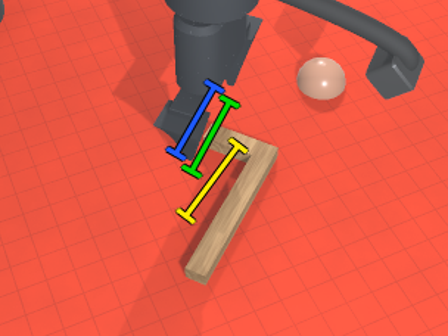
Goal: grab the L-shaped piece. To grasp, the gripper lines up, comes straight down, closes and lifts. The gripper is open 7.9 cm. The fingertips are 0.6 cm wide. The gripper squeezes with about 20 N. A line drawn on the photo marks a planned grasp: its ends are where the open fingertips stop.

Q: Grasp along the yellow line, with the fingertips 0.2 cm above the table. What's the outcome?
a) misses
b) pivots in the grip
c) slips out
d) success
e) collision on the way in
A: e
